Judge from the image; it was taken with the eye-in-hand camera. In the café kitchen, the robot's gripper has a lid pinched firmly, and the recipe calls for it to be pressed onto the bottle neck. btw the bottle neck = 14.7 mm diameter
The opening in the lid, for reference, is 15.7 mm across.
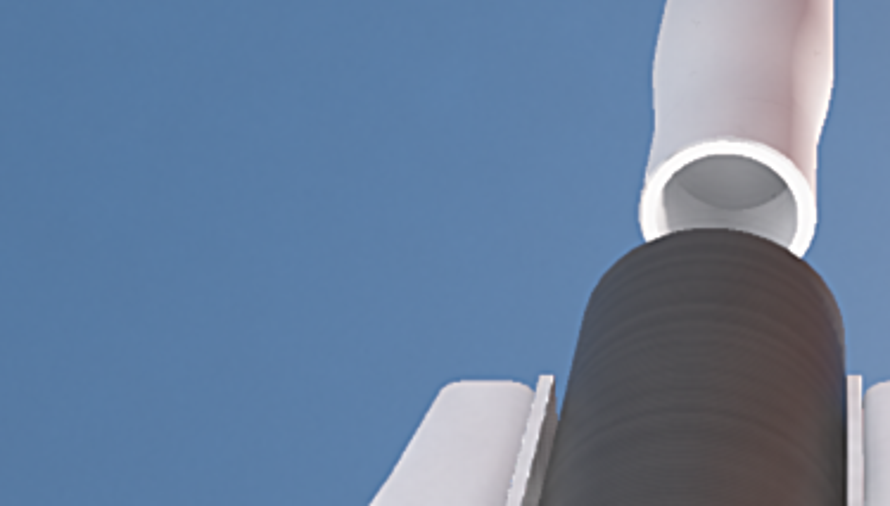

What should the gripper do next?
It's lined up and straight, so push it straight on.
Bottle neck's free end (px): (727, 216)
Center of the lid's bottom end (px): (713, 339)
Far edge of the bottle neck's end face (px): (718, 291)
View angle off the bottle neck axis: 31°
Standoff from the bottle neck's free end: 0.0175 m
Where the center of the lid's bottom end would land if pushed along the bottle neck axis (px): (727, 216)
